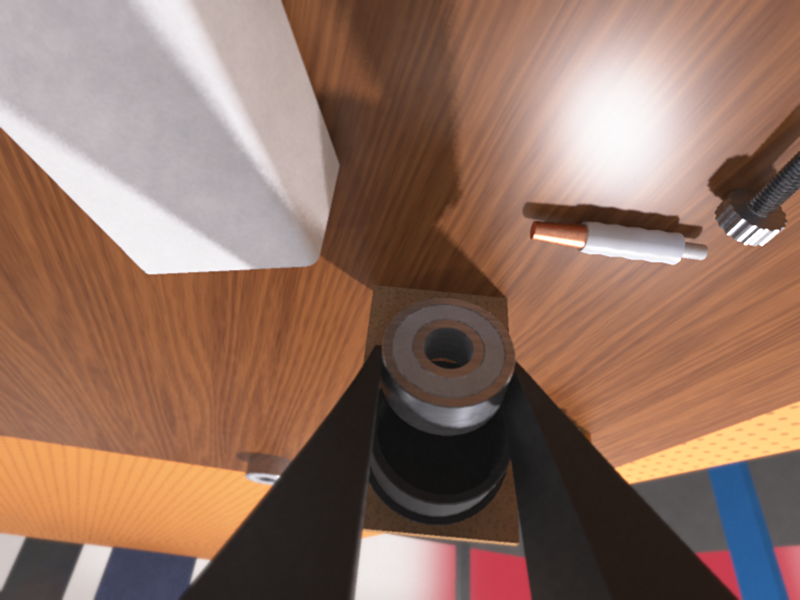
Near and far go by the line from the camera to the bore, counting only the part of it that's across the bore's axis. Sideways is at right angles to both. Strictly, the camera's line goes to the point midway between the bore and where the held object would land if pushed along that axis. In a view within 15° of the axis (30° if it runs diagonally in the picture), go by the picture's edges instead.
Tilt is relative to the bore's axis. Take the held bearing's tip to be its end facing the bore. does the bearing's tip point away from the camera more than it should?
no
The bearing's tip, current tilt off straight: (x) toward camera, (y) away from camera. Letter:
x
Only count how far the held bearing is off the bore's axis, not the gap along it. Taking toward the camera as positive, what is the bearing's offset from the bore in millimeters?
-12 mm
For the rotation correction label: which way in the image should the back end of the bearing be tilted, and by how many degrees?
Right, 4°
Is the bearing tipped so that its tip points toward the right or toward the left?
Its tip points toward the right.
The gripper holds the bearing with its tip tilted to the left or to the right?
The tip is tilted to the right.
